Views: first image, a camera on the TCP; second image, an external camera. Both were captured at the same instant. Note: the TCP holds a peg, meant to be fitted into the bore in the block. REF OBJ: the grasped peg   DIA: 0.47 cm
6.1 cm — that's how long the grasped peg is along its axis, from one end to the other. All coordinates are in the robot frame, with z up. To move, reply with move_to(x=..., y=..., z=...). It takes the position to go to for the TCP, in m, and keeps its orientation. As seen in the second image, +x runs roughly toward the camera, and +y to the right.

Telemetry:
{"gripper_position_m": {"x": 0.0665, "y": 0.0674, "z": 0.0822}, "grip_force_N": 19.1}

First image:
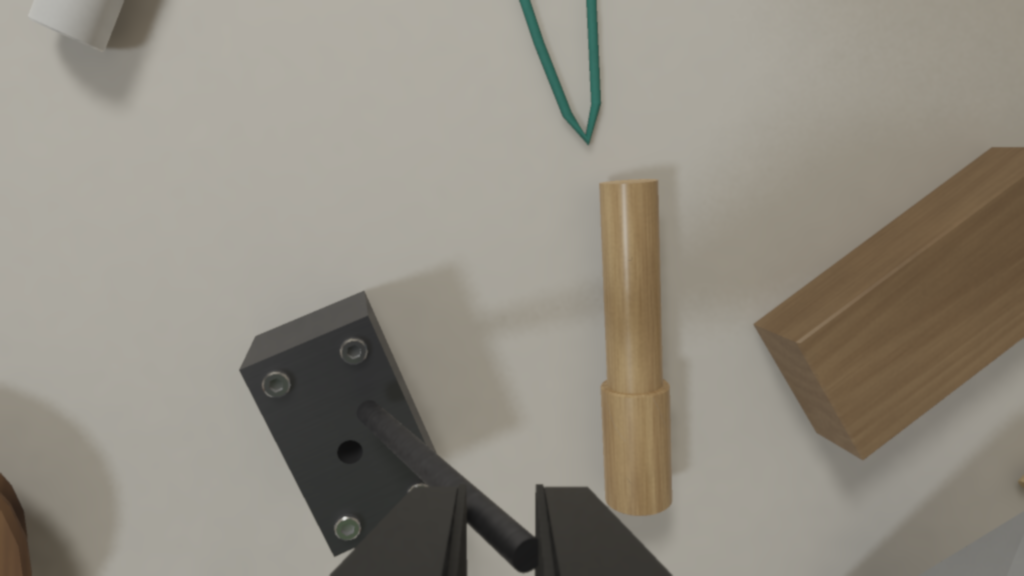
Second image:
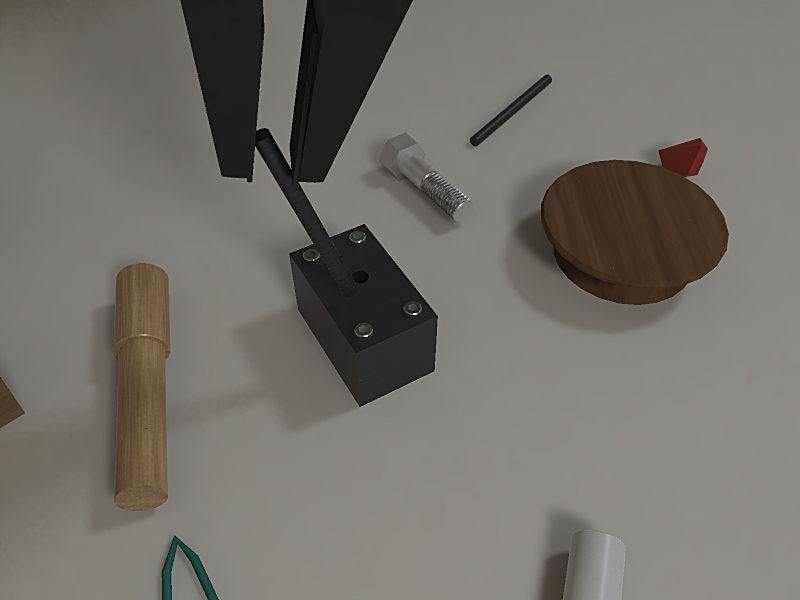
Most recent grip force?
19.1 N
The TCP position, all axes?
{"x": 0.0665, "y": 0.0674, "z": 0.0822}
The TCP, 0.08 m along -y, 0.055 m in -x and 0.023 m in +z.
move_to(x=0.0115, y=-0.0126, z=0.1052)
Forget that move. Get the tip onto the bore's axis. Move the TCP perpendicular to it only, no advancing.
move_to(x=0.0549, y=0.0697, z=0.0822)
